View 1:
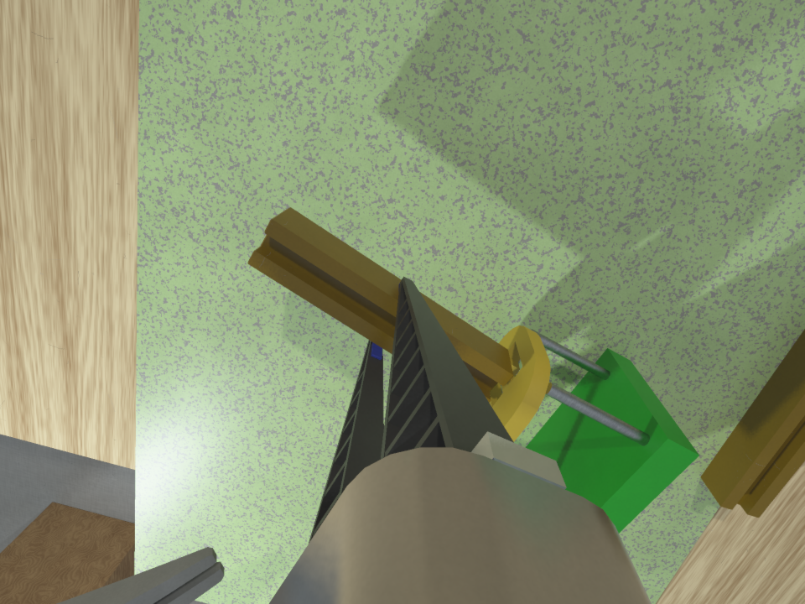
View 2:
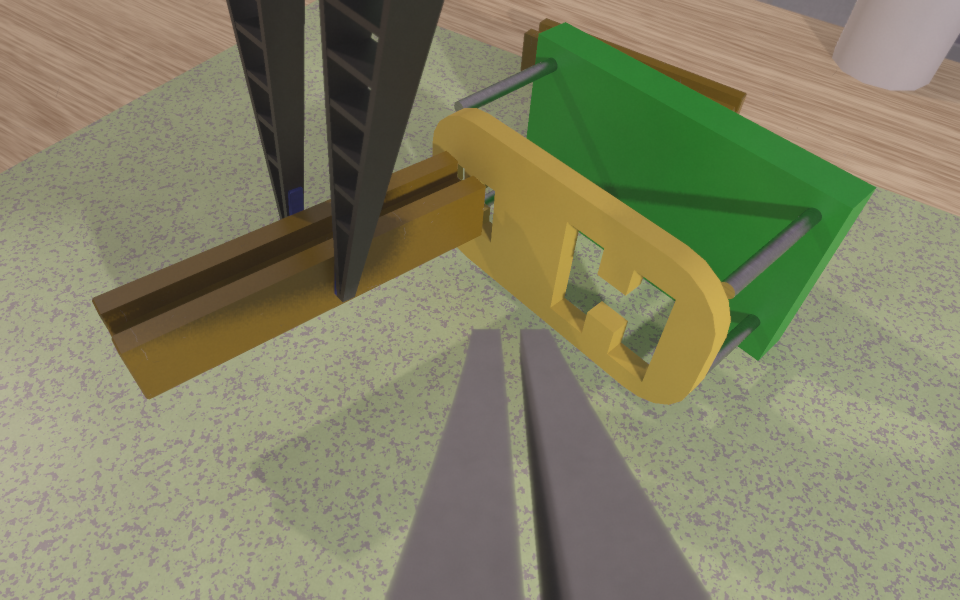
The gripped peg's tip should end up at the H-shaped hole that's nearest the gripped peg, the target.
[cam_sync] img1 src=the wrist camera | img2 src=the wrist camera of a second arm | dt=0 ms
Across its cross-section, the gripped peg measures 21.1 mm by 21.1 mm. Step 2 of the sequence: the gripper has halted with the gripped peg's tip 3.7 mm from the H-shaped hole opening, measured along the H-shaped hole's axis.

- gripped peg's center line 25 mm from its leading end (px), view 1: (448, 349)
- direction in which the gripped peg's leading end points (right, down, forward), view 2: [0.79, -0.43, 0.43]
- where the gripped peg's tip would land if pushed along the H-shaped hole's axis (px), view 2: (473, 188)
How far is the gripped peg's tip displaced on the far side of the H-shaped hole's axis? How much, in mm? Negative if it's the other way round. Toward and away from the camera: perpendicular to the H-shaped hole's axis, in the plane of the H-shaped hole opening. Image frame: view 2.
-5.9
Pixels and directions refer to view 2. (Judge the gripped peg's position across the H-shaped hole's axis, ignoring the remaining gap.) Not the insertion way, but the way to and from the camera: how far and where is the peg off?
5.9 mm too close to the camera
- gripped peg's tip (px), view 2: (465, 192)
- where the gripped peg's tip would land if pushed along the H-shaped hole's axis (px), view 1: (503, 383)
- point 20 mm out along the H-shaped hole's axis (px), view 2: (424, 226)
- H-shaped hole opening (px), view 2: (469, 200)
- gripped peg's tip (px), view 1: (496, 379)
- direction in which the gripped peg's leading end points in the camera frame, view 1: [0.83, 0.54, 0.14]
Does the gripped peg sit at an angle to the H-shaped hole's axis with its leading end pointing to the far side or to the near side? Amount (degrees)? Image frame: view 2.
3 degrees to the near side
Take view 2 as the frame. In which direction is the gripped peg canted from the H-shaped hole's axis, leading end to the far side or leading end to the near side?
near side
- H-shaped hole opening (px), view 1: (504, 373)
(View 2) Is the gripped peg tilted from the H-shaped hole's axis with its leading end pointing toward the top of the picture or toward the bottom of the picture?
down
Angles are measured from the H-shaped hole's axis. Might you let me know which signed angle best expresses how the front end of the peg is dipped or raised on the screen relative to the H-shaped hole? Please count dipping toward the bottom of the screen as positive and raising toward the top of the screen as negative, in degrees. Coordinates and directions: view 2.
+4°
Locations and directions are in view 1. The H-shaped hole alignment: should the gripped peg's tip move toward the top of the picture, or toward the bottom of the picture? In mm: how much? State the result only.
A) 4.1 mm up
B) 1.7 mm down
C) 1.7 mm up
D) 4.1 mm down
A
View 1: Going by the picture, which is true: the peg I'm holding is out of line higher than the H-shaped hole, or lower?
lower
